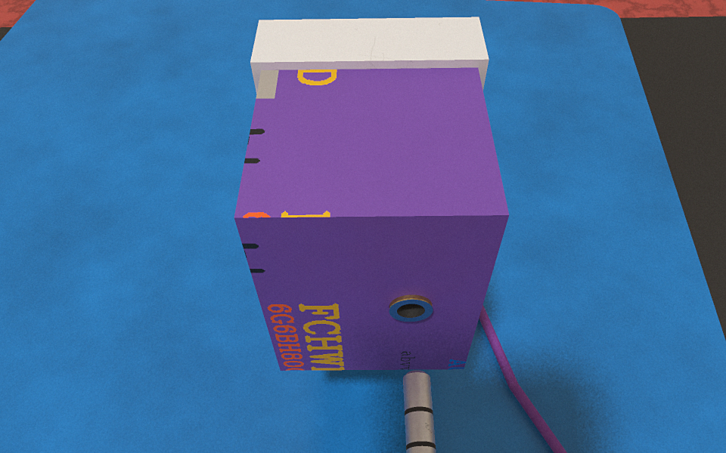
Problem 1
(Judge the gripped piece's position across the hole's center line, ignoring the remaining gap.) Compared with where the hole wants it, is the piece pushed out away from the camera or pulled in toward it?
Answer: Pushed out
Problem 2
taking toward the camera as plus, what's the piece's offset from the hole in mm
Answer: -1 mm
